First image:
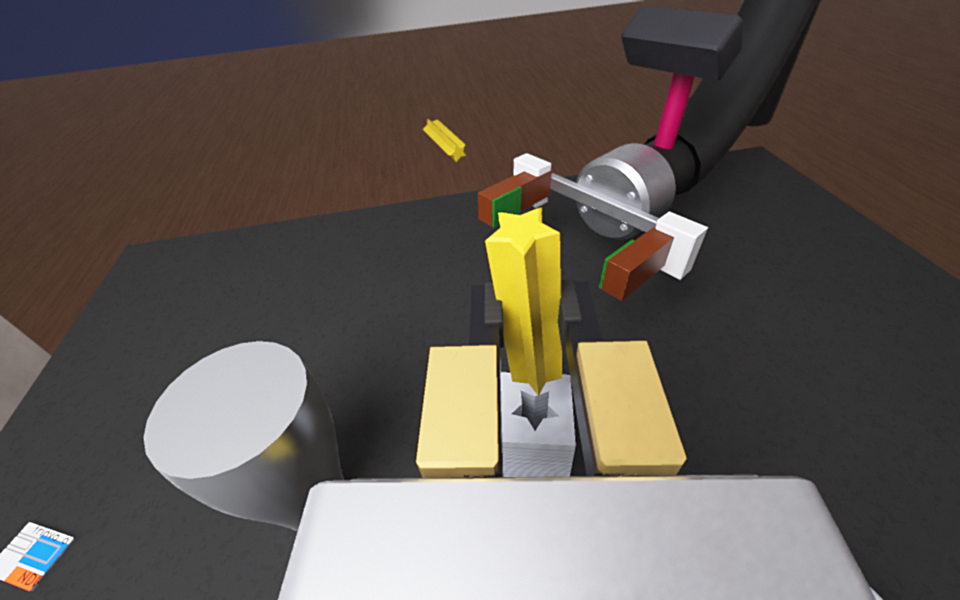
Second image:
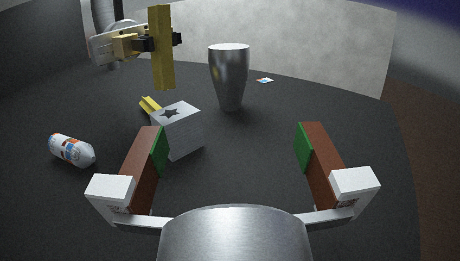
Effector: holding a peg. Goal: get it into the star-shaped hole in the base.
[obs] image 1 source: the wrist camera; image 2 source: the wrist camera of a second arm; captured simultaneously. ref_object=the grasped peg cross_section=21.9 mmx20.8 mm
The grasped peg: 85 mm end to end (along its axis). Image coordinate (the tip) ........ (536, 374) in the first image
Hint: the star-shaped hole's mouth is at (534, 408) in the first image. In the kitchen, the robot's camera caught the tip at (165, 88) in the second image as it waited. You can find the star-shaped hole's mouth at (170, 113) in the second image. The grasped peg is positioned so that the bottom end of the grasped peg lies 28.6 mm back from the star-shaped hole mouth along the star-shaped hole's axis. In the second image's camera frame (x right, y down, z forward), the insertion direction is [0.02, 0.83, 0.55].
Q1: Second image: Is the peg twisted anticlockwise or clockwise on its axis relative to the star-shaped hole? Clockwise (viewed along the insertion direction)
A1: anticlockwise
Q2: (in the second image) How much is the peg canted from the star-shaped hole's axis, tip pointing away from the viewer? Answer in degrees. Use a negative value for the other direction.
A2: -6
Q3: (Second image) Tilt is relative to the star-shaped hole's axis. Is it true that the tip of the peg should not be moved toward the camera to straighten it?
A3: Yes
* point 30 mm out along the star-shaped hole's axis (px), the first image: (536, 372)
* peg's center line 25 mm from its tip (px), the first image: (533, 341)
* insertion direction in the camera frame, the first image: [0.07, 0.71, 0.70]
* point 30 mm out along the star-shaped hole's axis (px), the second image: (165, 87)
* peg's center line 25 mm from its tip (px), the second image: (163, 64)
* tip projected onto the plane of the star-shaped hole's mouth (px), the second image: (170, 113)
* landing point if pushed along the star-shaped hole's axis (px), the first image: (534, 407)
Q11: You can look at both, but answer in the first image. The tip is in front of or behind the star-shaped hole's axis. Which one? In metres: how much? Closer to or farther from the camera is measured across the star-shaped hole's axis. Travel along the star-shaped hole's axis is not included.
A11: behind, 0.0002 m
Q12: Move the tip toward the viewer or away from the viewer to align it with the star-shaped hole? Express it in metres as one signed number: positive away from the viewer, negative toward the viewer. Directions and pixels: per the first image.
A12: -0.0002
